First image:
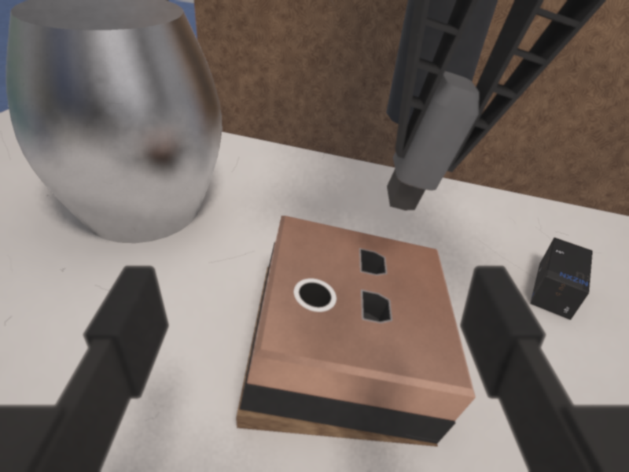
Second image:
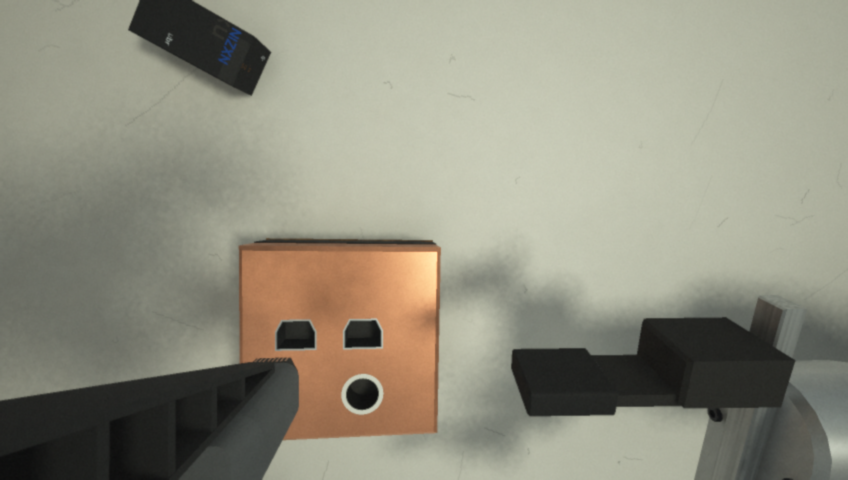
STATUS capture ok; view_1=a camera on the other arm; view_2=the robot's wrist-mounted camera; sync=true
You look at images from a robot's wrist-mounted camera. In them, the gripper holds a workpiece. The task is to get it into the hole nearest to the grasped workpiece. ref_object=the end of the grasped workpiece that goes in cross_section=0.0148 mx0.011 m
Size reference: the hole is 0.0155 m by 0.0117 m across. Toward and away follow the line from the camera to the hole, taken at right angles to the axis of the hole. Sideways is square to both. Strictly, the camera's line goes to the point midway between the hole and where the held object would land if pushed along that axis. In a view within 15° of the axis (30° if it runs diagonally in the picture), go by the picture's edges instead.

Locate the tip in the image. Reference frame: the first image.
(400, 199)

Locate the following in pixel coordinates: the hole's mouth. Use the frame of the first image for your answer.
(372, 262)

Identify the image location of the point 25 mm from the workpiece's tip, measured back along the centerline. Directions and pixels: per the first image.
(427, 146)

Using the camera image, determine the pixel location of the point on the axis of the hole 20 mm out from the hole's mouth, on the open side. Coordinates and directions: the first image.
(387, 230)

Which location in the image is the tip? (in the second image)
(273, 375)

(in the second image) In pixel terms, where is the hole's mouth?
(295, 335)

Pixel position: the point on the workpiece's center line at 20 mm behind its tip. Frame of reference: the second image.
(250, 403)

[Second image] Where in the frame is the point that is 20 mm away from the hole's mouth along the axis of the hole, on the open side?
(281, 352)

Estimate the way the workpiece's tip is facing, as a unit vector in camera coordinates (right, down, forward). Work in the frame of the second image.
[-0.11, 0.00, 0.99]

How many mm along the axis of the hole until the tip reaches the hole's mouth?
38.0 mm

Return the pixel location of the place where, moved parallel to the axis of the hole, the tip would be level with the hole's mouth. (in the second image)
(302, 336)

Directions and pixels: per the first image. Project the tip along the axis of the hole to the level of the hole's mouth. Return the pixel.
(371, 265)

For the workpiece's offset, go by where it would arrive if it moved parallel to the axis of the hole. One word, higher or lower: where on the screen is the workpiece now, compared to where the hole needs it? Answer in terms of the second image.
lower

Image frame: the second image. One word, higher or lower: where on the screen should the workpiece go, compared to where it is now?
higher

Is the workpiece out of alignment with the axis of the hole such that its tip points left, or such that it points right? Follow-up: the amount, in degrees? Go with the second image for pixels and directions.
0.1 degrees left

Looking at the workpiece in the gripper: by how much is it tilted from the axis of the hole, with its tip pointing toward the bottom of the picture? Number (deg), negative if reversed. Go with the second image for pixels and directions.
2.8

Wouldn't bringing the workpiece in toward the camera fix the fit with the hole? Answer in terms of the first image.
No

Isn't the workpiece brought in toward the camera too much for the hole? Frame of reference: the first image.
Yes

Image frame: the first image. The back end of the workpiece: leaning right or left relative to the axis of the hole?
Right
